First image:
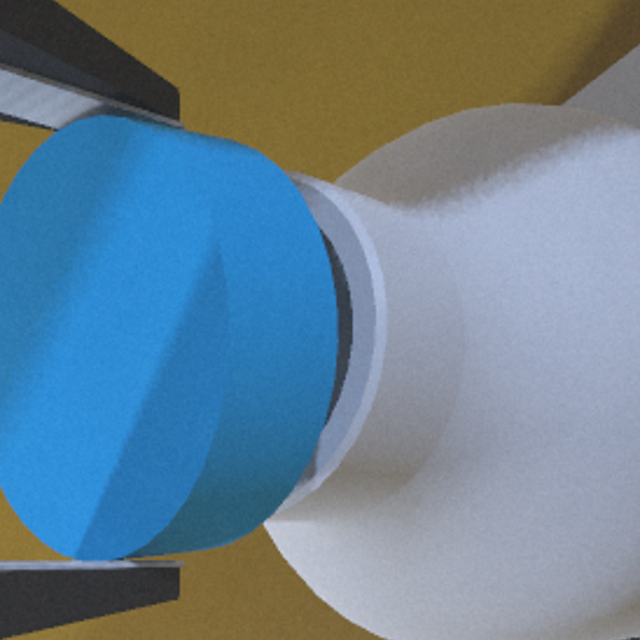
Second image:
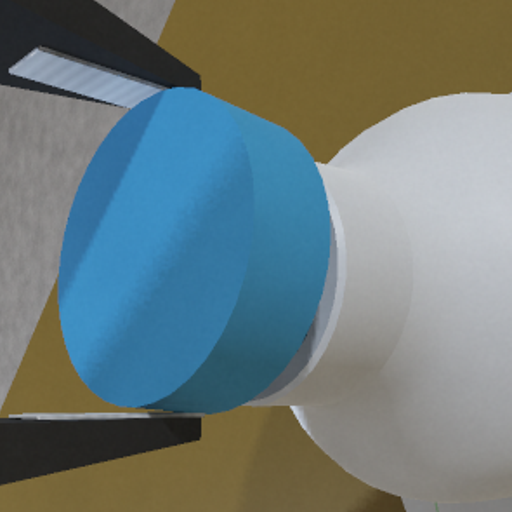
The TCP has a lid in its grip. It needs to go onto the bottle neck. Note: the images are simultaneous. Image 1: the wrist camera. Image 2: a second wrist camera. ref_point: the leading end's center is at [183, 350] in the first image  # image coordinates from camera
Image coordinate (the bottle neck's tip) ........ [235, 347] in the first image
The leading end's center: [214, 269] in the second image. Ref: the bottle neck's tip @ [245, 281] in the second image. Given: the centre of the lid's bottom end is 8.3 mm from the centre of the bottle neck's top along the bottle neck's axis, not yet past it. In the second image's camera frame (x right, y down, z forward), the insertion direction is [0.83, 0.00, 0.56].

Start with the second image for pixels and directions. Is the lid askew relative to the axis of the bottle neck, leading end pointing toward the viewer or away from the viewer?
Away
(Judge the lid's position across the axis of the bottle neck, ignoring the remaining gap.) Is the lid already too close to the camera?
Yes
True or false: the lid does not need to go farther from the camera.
False
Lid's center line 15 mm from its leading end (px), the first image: [88, 347]
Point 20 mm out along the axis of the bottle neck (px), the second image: [155, 270]
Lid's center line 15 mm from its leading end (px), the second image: [146, 251]
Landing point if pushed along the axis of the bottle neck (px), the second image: [250, 273]
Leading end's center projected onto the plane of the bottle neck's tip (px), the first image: [228, 358]
